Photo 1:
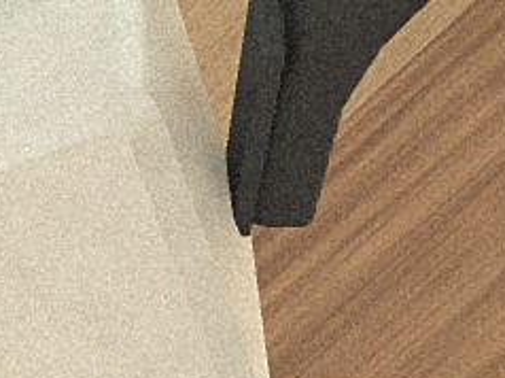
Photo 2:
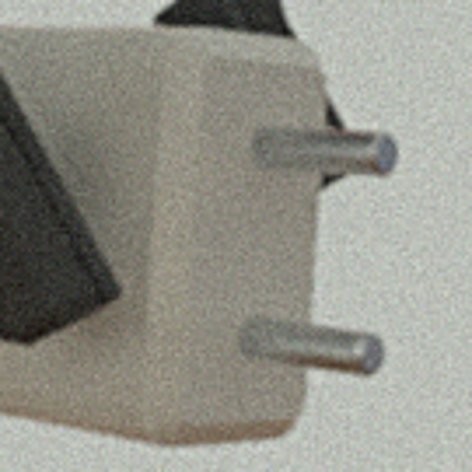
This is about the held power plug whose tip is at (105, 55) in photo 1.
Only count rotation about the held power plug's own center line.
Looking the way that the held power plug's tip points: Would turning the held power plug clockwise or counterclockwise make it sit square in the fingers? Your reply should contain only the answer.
Clockwise

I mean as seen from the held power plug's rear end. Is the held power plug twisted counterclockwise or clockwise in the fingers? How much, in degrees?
Counterclockwise, 22°

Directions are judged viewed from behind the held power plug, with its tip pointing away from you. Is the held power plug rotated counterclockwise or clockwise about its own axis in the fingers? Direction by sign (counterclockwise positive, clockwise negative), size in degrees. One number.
22

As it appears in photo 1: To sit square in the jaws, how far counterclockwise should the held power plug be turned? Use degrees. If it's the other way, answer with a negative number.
-22
